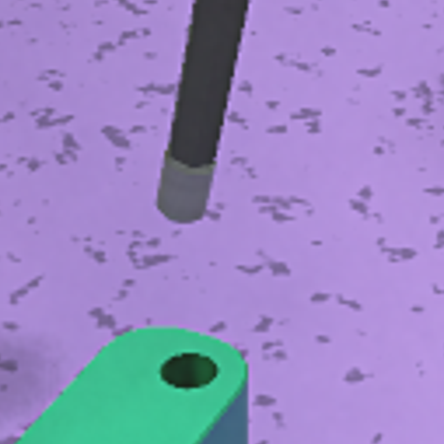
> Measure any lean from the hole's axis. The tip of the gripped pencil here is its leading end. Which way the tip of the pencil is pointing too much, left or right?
It points too much to the left.
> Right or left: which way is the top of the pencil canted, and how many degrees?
Right, 12 degrees
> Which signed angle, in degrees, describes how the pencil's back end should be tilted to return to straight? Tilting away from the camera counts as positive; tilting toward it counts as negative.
+5°
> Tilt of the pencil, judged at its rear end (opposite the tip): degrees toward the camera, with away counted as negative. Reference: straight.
5°
